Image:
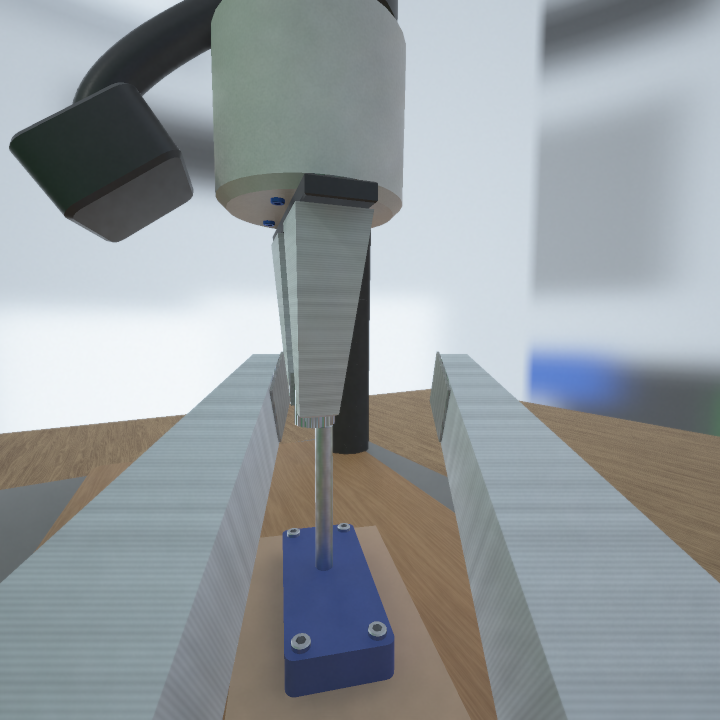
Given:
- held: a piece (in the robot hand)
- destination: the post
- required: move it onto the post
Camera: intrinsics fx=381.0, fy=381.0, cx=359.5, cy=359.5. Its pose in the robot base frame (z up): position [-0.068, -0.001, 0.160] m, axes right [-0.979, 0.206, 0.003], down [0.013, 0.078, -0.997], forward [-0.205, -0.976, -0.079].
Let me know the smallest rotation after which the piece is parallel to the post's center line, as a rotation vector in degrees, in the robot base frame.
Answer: [2, 0, 0]

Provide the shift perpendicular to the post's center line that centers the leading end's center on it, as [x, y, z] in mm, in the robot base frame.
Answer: [-3.9, -0.7, 0.0]

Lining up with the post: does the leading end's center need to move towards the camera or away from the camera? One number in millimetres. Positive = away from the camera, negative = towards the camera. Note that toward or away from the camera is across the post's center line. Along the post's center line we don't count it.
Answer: 1.1

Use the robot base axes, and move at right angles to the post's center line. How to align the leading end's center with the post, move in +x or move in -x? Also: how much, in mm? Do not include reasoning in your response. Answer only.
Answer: -x, 3.9 mm

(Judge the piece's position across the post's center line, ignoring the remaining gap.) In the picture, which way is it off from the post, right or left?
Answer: left

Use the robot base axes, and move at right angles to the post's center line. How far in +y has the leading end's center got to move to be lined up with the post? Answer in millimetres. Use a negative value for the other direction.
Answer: -0.7

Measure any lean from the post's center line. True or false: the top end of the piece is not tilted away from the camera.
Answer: True

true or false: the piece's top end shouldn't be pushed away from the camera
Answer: false
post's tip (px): [323, 425]
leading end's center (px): [314, 422]
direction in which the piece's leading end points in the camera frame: [-0.01, 0.99, 0.12]
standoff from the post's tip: 1.7 mm
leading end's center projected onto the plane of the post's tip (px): [314, 426]
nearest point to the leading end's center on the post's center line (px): [323, 421]
